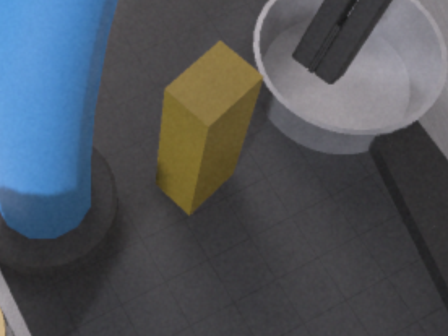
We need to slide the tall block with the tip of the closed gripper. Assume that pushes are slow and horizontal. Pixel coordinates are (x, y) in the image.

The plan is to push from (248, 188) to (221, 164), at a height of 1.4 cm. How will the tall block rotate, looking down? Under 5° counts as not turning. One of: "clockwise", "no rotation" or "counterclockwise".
counterclockwise
